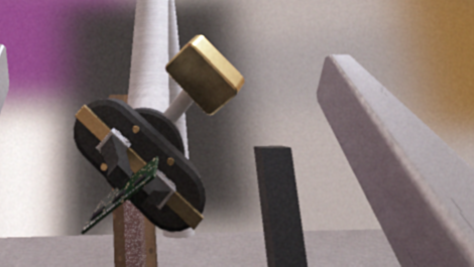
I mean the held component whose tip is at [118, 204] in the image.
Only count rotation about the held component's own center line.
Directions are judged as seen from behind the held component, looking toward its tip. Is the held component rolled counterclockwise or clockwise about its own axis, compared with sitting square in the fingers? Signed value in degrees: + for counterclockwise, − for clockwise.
+11.7
